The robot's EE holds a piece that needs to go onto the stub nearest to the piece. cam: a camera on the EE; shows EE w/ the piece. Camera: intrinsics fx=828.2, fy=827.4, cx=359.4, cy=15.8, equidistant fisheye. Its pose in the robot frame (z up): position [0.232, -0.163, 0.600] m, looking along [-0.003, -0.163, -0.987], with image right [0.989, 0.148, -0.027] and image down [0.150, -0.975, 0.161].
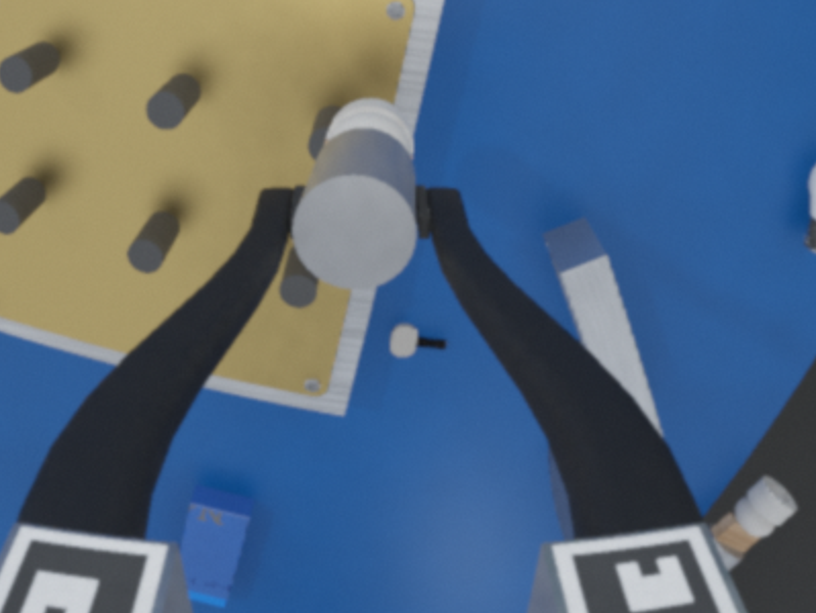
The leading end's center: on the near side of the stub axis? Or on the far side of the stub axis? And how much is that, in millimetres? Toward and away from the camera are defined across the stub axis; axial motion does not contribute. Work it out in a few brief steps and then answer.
Leading end at [370, 139], stub at [327, 146]
Gap along the axis ≈ 11.1 mm
Pushed straight on, it lands at [371, 126]
Its miss has a component of 25.6 px to the near side
Scale that way ≈ 3.59 px/mm
Offset = 25.6 / 3.59 = 7.1 mm
So: 7.1 mm to the near side
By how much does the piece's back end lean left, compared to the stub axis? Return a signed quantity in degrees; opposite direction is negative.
2
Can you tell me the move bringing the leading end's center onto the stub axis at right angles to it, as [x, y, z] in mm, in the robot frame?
[-10.5, -7.4, 0.0]
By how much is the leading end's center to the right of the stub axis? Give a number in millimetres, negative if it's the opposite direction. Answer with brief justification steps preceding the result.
Leading end at [370, 139], stub at [327, 146]
Gap along the axis ≈ 11.1 mm
Pushed straight on, it lands at [371, 126]
Its miss has a component of 40.3 px right
Scale that way ≈ 3.79 px/mm
Offset = 40.3 / 3.79 = 10.6 mm
So: 10.6
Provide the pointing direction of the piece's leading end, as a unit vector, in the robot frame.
[0.04, -0.05, -1.00]
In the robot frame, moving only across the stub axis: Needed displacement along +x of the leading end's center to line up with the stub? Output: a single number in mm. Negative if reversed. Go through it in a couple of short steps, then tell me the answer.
Move right ≈ -10.6 mm, along [1.00, 0.02, 0.00]
Move to the far side ≈ 7.1 mm, along [0.02, -1.00, 0.00]
x: -10.6 × 1.0 + 7.1 × 0.02 = -10.5 mm
So: -10.5
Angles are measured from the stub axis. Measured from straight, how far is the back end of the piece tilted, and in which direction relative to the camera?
3°, toward the camera
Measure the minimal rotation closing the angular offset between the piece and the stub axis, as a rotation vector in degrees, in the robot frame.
[3, 2, 0]
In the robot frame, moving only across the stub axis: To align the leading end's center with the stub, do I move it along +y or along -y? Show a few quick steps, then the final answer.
Move right ≈ -10.6 mm, along [1.00, 0.02, 0.00]
Move to the far side ≈ 7.1 mm, along [0.02, -1.00, 0.00]
y: -10.6 × 0.02 + 7.1 × -1.0 = -7.3 mm
So: -y
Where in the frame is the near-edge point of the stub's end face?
[330, 127]
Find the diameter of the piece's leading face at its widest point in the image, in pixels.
84
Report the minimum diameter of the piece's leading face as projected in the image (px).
80
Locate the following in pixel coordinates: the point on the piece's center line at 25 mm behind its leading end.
[365, 167]
